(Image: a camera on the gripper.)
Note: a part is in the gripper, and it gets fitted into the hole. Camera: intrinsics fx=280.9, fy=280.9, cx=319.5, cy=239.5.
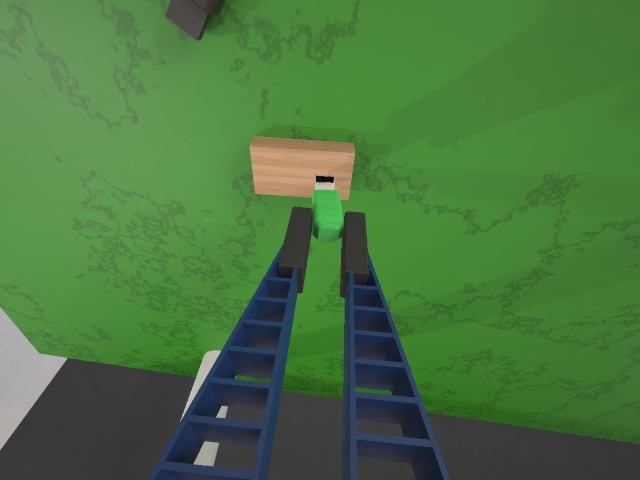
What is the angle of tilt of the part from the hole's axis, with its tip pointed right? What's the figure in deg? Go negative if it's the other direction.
-4
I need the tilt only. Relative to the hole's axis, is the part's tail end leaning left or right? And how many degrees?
Right, 4°
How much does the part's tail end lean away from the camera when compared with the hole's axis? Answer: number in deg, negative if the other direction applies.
-1
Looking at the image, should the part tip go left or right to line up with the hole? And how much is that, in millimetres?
0 mm
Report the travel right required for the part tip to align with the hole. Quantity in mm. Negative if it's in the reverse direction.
0
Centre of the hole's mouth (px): [324, 180]
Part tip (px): [324, 186]
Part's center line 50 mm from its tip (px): [328, 235]
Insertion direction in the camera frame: [0.04, -0.66, 0.75]
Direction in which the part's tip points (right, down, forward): [-0.03, -0.65, 0.76]
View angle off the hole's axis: 30°
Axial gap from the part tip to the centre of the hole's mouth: 8 mm
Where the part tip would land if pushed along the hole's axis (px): [324, 180]
